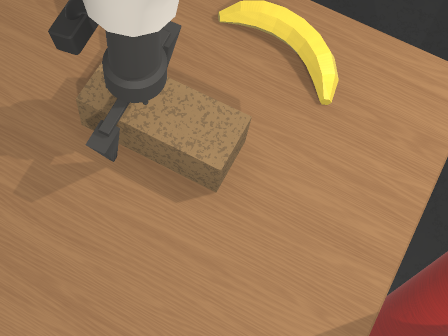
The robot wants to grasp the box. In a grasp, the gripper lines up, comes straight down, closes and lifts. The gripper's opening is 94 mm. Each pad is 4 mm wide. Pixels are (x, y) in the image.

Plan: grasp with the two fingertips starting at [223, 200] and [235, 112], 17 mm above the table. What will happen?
It slips out as the fingers close.
